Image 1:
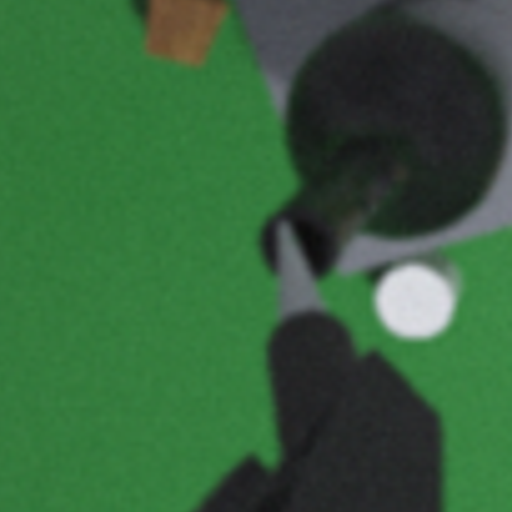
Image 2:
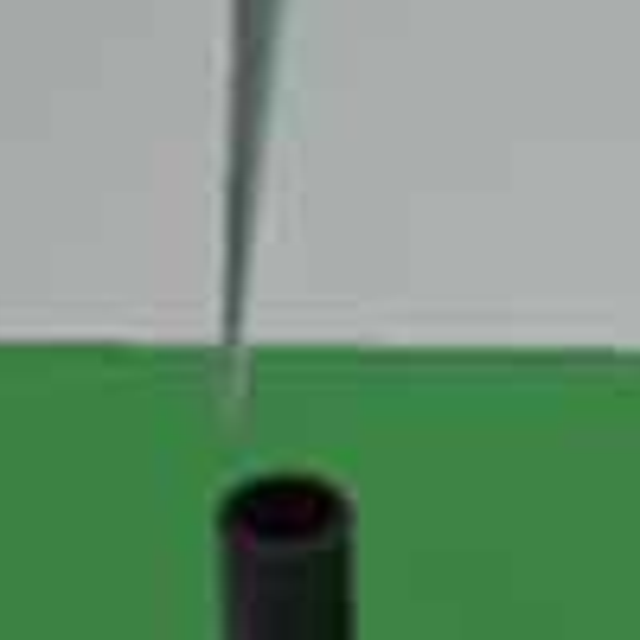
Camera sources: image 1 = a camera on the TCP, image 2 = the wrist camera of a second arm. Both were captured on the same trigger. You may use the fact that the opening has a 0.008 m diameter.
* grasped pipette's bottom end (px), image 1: (282, 225)
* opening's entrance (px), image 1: (298, 246)
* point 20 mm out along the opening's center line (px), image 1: (261, 290)
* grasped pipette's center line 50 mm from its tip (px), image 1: (311, 353)
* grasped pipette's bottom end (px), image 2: (225, 427)
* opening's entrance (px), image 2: (284, 510)
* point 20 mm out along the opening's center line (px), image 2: (279, 289)
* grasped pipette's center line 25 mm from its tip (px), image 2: (251, 105)
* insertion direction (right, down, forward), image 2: [0.00, 0.90, 0.44]
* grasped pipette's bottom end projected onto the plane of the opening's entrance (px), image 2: (227, 500)
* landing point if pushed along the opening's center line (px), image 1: (294, 212)
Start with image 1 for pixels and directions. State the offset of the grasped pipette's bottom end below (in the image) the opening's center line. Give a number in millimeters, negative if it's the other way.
-4.6
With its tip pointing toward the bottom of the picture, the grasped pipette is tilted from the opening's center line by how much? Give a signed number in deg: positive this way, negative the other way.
0
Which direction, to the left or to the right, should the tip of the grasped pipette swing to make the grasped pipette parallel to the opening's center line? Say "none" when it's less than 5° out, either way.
right
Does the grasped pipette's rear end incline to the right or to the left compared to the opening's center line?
right
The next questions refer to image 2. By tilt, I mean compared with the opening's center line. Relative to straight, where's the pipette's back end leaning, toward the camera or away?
It's leaning away from the camera.
